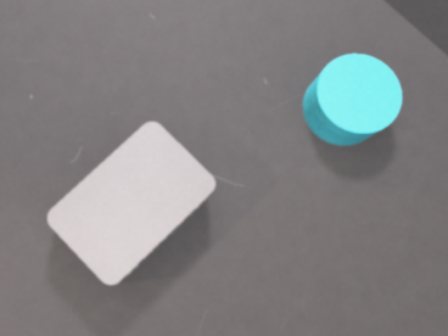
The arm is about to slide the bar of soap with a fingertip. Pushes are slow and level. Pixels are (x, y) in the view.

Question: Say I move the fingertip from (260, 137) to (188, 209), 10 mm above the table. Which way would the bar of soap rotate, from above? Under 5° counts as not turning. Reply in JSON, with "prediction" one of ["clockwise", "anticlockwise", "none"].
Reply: {"prediction": "clockwise"}
